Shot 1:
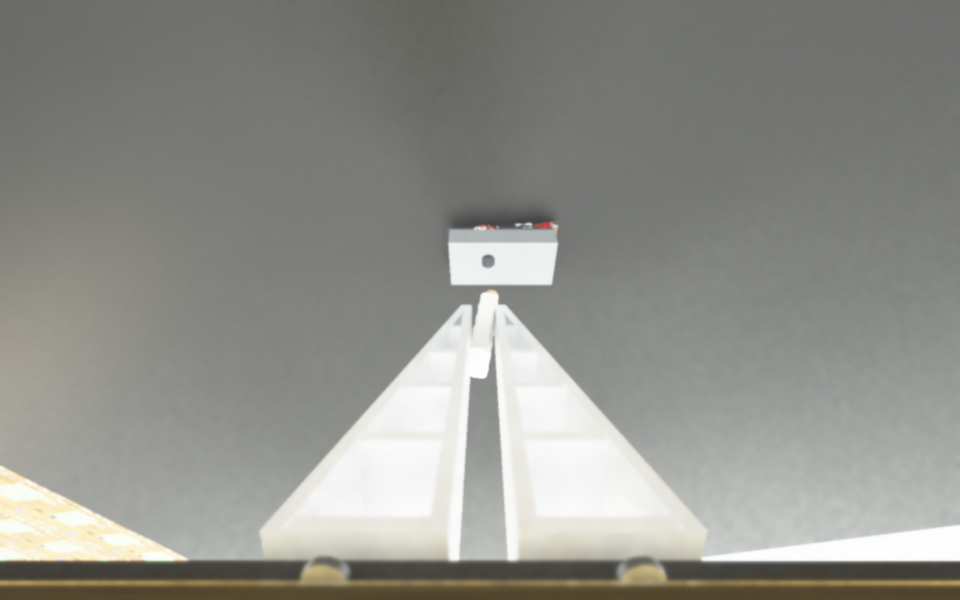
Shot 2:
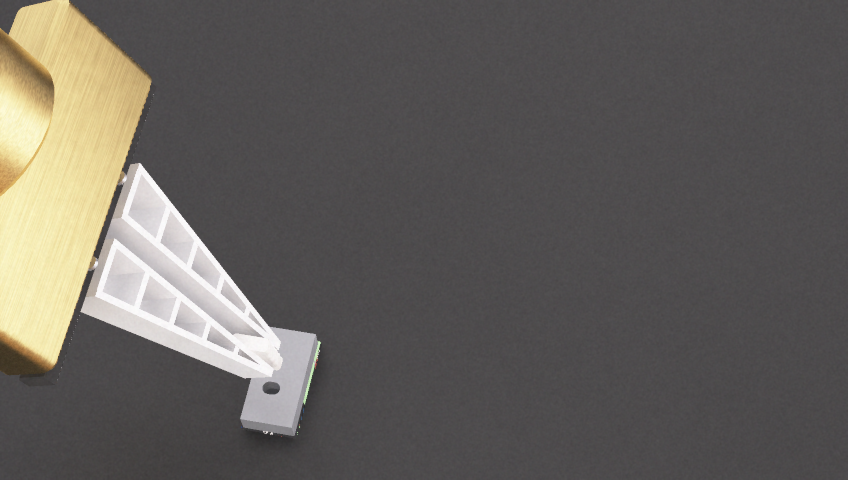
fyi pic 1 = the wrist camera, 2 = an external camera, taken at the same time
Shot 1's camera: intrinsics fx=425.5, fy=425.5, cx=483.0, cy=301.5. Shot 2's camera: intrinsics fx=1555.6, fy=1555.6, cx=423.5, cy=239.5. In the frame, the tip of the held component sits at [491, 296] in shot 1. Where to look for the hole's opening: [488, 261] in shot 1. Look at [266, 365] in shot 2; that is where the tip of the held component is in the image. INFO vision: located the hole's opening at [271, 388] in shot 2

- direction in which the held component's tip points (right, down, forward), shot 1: [0.15, -0.67, 0.72]
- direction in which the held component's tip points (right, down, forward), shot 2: [0.10, 0.35, 0.93]
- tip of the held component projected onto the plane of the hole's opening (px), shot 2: [273, 385]
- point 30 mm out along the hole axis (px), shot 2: [260, 358]
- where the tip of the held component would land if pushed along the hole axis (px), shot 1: [490, 262]
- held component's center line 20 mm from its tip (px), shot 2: [256, 351]
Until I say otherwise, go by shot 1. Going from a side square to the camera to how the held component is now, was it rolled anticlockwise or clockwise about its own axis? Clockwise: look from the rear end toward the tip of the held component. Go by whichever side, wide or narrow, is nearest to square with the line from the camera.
anticlockwise
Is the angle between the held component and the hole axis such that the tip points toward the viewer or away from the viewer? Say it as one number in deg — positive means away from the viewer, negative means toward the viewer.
1
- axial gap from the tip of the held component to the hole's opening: 20.3 mm
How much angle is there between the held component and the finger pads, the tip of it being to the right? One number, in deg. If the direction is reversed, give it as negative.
9
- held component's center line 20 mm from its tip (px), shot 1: [483, 335]
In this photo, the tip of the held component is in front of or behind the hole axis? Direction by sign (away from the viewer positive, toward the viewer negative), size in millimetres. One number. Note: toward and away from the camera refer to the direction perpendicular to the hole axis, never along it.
0.5
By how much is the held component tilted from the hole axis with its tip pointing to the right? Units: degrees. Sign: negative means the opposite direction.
9
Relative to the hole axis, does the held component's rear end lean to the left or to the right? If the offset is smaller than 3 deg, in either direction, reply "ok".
left
